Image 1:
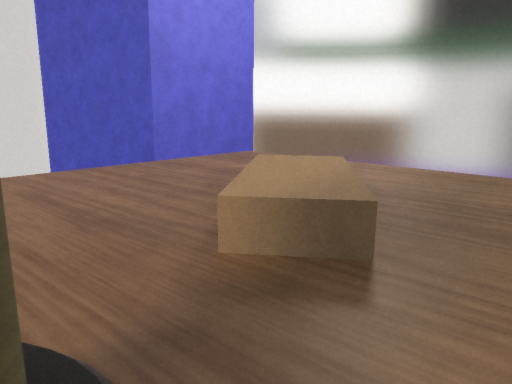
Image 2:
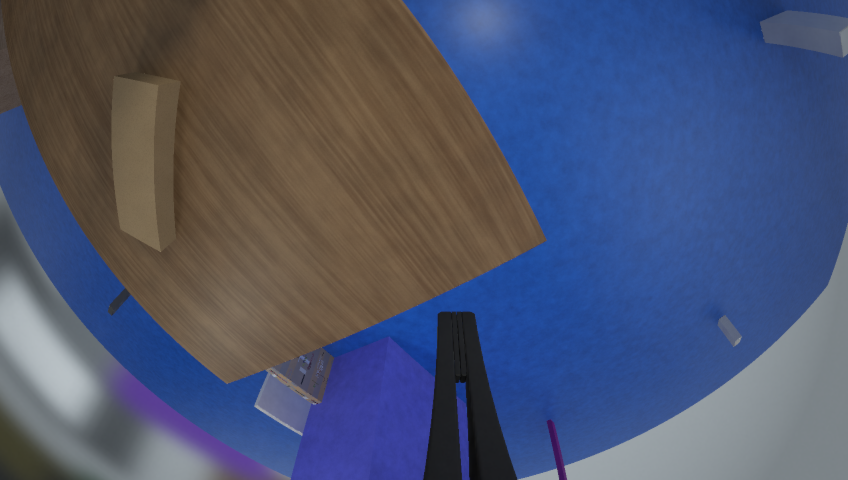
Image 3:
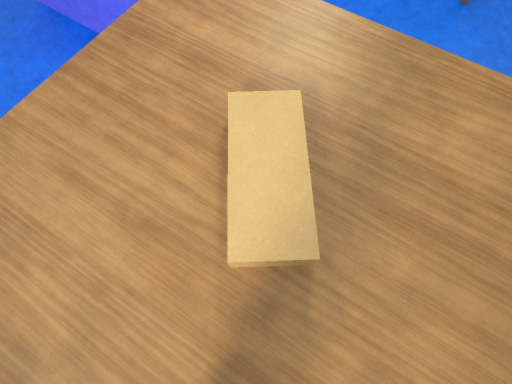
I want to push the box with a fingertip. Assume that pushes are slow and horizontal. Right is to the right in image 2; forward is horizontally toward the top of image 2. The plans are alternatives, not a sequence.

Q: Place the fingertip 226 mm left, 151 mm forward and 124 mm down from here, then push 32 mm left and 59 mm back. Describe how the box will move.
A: It slides along with almost no turn.

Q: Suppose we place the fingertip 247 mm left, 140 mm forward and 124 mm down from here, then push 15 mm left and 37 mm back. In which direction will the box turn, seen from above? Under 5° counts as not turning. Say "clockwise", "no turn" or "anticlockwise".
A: no turn

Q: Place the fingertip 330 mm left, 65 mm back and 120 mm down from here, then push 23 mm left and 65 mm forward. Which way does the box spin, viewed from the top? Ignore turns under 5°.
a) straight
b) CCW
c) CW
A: c

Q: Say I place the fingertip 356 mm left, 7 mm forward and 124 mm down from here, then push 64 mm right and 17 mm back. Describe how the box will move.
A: It slides, and turns counterclockwise by about 30° (seen from above).

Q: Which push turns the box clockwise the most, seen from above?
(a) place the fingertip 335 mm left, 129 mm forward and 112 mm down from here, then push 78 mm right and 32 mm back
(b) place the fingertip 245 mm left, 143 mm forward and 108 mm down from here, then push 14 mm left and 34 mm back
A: (a)

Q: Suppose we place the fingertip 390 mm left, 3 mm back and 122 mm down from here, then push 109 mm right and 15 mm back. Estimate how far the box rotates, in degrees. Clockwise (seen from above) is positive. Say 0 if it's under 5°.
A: -35

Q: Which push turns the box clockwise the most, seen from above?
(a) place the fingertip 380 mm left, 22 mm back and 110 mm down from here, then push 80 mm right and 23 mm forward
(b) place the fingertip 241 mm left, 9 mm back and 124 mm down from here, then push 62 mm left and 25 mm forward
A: (b)

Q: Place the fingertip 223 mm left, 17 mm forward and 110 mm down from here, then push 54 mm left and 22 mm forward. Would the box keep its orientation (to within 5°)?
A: Yes

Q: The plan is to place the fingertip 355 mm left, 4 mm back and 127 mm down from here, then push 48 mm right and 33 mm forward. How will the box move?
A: It slides, and turns counterclockwise by about 15° (seen from above).

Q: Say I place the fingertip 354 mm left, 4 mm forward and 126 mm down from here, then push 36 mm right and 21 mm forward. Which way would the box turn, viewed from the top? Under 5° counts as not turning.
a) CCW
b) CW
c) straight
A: a

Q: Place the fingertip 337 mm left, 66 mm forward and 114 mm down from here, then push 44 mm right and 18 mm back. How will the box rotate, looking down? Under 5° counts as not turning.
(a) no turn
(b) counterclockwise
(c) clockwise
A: a
